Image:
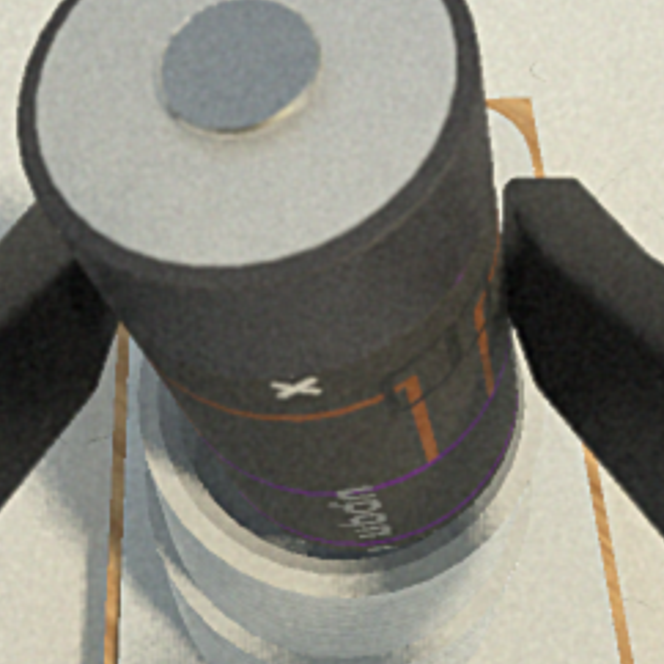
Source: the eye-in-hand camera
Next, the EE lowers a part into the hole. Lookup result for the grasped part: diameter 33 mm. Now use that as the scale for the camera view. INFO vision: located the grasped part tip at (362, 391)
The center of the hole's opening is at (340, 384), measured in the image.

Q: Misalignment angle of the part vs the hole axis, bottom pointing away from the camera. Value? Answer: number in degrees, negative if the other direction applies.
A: 1.5
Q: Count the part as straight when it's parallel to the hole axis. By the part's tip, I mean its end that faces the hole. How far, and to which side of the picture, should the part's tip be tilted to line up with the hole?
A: 9.2° to the left
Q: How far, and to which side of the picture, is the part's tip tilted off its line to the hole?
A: 9.2° to the right
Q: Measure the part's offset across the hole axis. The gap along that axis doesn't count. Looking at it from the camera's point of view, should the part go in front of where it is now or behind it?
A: behind
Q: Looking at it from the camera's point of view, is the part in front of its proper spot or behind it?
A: front
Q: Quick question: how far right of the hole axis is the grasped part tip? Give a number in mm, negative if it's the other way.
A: 2.4
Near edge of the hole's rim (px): (332, 554)
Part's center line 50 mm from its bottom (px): (272, 151)
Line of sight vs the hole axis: 22.2 deg
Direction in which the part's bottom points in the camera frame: [0.18, 0.58, 0.80]
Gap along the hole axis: 2.6 mm
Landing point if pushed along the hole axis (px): (362, 401)
